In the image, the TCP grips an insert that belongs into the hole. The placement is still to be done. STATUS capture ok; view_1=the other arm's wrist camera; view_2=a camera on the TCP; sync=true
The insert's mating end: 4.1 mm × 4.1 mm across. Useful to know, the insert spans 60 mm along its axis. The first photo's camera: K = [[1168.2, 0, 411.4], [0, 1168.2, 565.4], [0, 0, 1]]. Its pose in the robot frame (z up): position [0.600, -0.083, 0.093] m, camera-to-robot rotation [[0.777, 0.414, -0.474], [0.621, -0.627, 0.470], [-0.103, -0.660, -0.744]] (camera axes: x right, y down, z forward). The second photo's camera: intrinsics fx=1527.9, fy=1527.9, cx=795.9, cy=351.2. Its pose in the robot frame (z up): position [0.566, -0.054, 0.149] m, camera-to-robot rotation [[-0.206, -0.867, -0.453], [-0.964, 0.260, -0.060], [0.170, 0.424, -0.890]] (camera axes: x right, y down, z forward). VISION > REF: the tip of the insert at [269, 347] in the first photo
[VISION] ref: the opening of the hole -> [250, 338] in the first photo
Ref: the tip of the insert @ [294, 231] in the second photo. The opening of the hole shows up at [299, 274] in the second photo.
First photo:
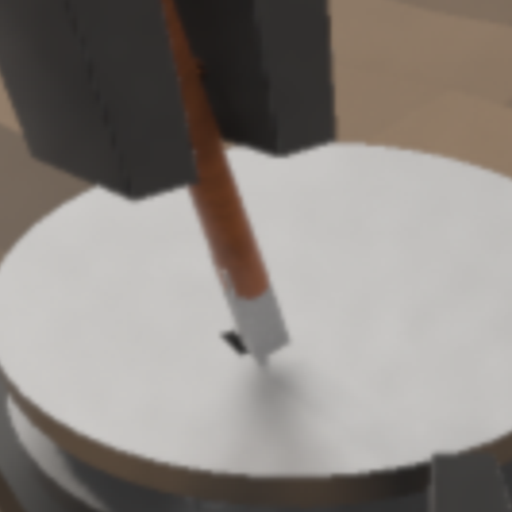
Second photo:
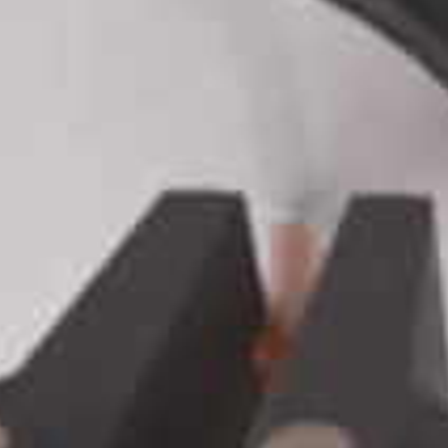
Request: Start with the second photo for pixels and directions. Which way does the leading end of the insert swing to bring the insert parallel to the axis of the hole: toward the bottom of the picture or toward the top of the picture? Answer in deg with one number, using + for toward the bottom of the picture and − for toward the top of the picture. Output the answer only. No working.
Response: -3.5

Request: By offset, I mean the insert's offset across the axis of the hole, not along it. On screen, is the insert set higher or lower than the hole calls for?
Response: higher

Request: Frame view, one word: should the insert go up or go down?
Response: down

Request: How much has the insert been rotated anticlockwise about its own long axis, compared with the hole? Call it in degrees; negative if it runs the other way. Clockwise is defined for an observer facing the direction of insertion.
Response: -4.3

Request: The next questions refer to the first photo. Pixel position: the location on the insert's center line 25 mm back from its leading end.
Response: [193, 135]

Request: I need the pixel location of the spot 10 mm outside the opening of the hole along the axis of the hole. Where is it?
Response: [242, 250]

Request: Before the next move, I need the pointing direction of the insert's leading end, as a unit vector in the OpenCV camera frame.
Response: [0.15, 0.55, 0.82]

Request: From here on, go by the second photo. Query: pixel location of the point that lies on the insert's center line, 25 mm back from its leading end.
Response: [293, 327]

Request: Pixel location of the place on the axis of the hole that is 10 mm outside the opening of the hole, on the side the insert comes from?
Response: [267, 320]

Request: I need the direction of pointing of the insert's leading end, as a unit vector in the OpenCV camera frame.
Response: [-0.29, -0.34, 0.89]

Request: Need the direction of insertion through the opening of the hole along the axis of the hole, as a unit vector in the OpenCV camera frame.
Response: [-0.03, -0.42, 0.91]

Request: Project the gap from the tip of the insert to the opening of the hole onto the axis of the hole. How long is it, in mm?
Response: 2 mm

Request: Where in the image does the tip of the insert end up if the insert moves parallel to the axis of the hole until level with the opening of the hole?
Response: [299, 225]

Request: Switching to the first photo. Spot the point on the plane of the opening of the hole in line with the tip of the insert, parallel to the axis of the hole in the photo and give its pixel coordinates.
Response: [270, 360]

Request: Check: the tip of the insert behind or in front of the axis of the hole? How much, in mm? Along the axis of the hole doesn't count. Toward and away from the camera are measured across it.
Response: in front, 4 mm

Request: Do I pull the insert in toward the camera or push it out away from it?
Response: Push it out away from the camera, 4 mm.

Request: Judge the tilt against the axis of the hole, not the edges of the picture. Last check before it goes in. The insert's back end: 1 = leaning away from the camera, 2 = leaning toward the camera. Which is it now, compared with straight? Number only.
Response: 2

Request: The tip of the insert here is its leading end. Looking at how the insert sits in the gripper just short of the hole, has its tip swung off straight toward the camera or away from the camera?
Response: Its tip has swung 11.1° away from the camera.
